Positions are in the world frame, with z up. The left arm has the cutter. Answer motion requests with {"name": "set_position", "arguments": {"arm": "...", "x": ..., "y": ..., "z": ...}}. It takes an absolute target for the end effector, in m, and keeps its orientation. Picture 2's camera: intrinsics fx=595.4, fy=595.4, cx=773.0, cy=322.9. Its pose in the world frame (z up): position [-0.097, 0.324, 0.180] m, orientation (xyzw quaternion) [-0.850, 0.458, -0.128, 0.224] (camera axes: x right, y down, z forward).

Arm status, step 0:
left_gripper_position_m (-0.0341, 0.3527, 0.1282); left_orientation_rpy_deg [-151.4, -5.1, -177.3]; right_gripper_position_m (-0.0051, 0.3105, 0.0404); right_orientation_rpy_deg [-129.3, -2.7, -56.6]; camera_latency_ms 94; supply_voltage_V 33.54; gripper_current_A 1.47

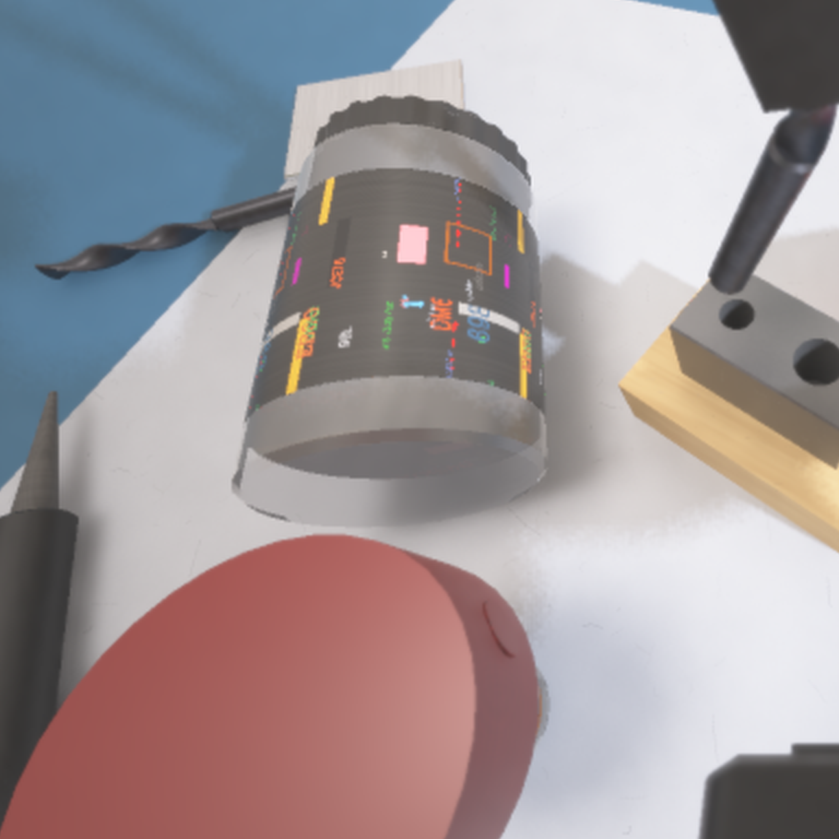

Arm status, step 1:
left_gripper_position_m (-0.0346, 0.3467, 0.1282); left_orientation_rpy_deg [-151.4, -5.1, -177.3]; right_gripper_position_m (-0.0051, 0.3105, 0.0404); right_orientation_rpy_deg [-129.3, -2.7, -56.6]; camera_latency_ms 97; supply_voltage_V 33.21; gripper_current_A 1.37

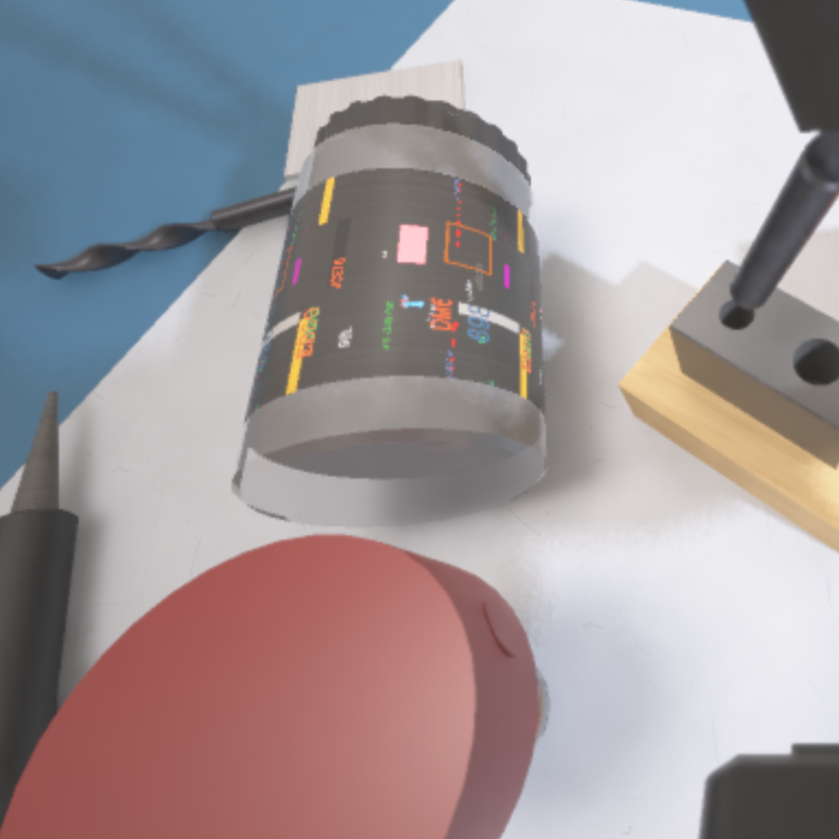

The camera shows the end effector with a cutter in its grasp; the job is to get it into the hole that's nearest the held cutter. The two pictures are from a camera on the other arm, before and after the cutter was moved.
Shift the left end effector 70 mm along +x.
{"name": "set_position", "arguments": {"arm": "left", "x": 0.0354, "y": 0.3467, "z": 0.1282}}
